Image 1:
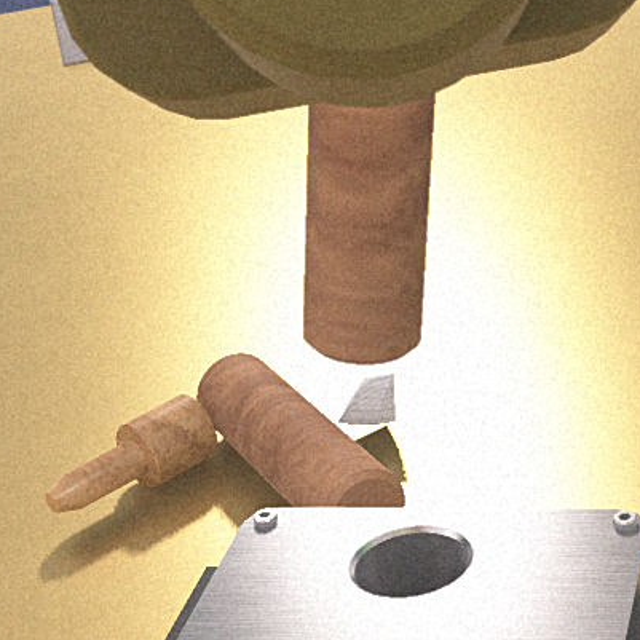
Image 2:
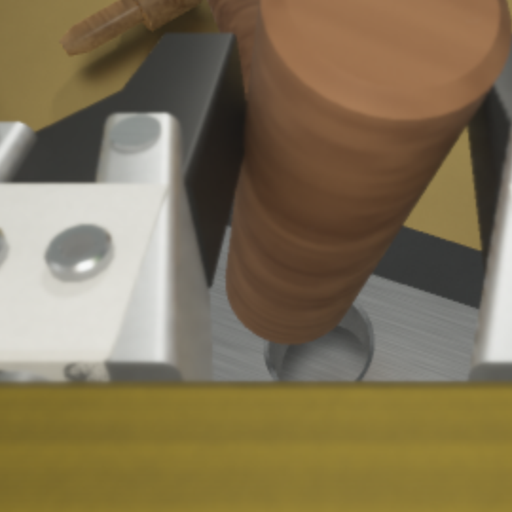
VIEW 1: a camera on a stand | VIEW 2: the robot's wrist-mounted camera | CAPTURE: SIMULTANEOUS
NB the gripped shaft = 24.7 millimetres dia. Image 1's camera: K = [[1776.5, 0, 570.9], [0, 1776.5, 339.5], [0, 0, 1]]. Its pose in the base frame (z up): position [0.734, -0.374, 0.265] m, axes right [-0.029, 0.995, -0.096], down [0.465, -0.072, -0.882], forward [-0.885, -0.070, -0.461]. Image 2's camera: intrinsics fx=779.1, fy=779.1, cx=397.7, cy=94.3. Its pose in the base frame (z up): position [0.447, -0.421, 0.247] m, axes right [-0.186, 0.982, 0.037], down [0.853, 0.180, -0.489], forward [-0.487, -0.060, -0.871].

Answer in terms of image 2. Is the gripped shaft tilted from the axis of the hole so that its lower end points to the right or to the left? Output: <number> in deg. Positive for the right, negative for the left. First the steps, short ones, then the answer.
Lower end at (290, 281)
50 mm back along its center line: (329, 174)
If it were straight, that would be at (259, 178)
The difference has a component of 68.6 px to the right
At about 7.3 px/mm, that's 68.6 / 7.3 = 9.4 mm
Its rear end leans asin(9.4 / 50) = 11° that way, so its lower end points to the left
=> -11
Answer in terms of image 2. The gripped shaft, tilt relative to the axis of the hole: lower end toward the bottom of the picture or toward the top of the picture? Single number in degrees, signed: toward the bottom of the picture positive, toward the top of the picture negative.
1
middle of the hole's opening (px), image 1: (411, 560)
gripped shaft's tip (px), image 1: (361, 343)
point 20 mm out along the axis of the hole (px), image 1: (398, 484)
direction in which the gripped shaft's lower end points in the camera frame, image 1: [-0.09, 0.91, 0.41]
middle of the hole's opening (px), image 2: (319, 342)
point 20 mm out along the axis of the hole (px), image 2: (314, 324)
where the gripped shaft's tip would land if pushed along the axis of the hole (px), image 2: (308, 342)
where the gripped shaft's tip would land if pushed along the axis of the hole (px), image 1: (399, 562)
